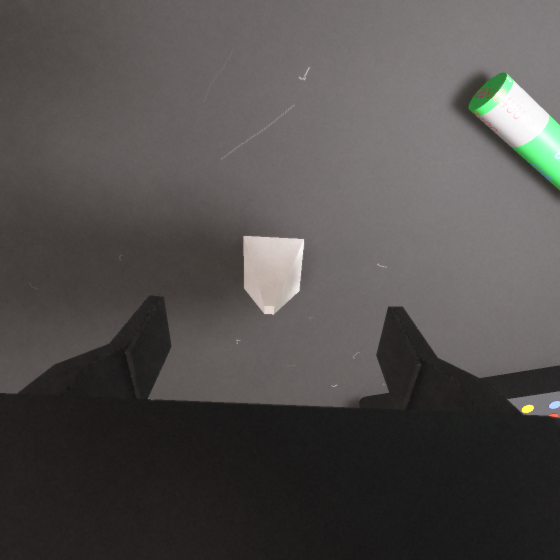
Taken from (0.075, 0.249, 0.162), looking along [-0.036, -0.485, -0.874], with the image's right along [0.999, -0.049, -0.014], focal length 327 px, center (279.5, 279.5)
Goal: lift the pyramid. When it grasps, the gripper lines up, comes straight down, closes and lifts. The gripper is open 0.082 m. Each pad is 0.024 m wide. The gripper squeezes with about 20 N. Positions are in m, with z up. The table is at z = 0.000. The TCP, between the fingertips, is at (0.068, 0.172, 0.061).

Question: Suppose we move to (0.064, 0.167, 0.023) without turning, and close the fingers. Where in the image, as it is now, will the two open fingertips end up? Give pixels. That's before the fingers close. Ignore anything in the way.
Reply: (187, 286) and (352, 293)

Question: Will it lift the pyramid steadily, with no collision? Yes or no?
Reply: Yes

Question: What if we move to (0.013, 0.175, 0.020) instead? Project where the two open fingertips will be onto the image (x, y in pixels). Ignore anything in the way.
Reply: (83, 271) and (249, 279)

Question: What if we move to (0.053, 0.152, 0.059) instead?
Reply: (146, 358) and (340, 366)

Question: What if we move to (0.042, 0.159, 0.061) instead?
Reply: (113, 351) and (314, 359)

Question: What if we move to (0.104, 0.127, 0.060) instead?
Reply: (269, 400) and (451, 407)
